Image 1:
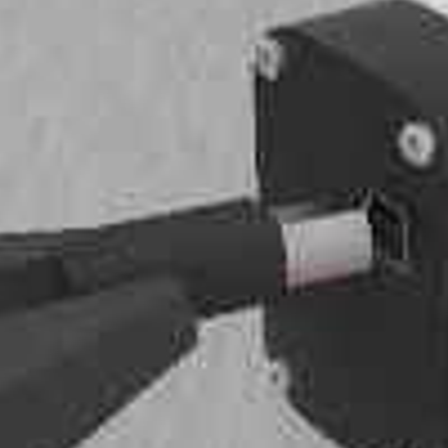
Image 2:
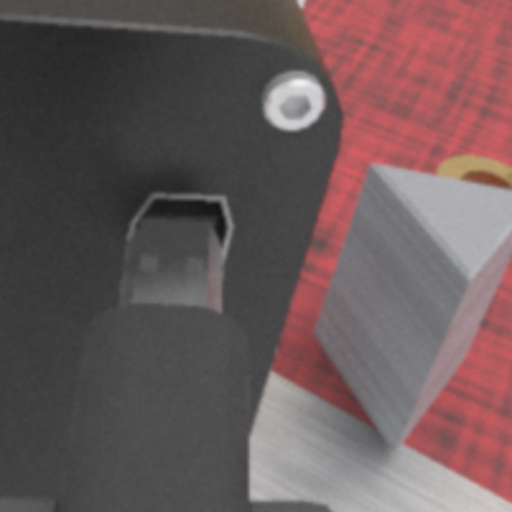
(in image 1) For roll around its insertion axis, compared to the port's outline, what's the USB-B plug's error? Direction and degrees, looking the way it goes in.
Counterclockwise 7°

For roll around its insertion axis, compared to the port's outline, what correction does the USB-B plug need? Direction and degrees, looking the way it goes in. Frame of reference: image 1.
Clockwise 7°

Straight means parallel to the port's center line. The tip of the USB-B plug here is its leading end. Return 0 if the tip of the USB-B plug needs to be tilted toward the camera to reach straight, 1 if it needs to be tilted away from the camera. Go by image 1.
1

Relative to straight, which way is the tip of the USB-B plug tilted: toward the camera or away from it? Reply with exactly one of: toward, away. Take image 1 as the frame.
toward

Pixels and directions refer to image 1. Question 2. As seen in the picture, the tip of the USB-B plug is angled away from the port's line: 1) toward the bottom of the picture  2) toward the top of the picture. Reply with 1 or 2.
1

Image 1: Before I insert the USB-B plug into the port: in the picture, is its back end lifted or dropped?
Lifted

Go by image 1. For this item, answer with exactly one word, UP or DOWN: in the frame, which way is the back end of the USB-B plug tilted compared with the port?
UP

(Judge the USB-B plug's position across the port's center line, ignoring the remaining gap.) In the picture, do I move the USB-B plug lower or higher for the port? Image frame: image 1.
Move it lower in the picture.

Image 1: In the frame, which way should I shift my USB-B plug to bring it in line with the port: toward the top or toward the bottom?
bottom
